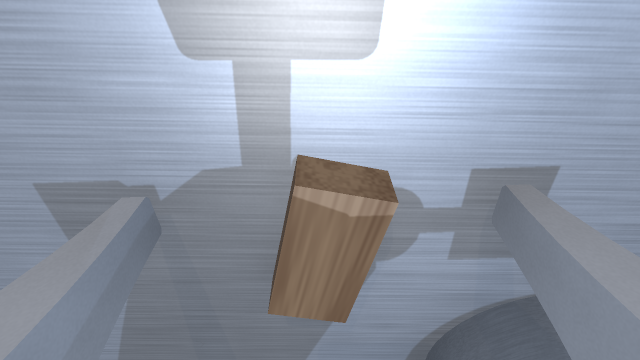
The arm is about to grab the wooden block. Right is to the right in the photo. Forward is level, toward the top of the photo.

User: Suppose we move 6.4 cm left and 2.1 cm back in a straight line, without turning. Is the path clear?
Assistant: No
